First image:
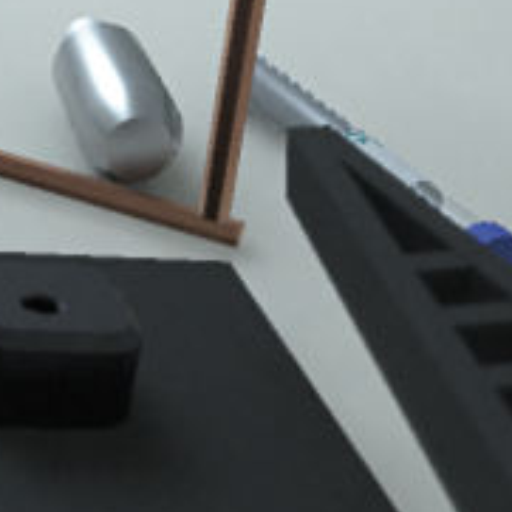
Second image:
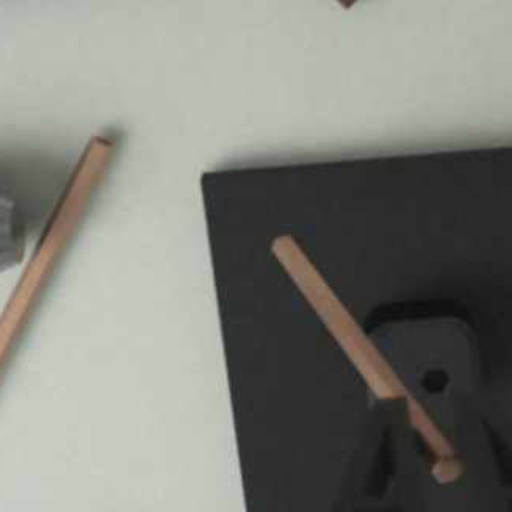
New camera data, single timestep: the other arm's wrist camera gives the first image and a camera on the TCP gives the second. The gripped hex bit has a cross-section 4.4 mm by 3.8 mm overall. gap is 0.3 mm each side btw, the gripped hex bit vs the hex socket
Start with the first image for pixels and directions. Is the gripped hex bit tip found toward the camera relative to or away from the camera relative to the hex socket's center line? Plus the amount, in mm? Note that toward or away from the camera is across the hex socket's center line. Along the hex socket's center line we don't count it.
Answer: away, 33.1 mm
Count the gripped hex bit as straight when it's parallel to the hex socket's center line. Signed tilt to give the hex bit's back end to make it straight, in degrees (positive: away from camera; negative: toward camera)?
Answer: +19°
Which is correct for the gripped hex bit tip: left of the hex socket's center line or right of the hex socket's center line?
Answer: right
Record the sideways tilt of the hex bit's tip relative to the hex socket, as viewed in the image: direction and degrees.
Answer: Right, 2°
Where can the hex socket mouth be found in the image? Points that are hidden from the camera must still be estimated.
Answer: (41, 303)
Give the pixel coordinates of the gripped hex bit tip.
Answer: (213, 213)
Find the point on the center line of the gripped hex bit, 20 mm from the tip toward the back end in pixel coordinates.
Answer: (232, 97)
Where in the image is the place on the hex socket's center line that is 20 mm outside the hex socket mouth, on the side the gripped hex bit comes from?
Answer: (66, 148)
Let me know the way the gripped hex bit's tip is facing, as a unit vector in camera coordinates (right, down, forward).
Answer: [-0.03, 0.76, 0.65]
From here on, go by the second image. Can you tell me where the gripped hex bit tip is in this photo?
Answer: (283, 246)
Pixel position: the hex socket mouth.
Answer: (436, 382)
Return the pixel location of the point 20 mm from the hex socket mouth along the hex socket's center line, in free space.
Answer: (446, 428)
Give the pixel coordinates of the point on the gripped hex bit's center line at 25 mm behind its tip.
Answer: (329, 308)
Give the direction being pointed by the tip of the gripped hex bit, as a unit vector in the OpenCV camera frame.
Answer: [-0.37, -0.48, 0.79]
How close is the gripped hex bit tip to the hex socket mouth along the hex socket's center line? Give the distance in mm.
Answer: 1.6 mm
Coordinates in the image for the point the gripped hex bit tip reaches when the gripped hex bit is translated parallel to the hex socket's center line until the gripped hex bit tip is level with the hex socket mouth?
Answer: (283, 243)
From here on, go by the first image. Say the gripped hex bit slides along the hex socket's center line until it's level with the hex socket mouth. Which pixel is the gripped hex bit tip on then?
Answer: (211, 224)
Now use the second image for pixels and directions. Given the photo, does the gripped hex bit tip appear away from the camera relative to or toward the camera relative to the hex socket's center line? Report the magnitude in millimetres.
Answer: toward, 29.3 mm
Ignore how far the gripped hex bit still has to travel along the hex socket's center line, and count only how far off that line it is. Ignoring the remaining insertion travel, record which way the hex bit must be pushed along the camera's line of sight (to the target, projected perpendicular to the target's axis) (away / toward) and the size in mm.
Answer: Away, 29.3 mm
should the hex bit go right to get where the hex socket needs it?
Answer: yes
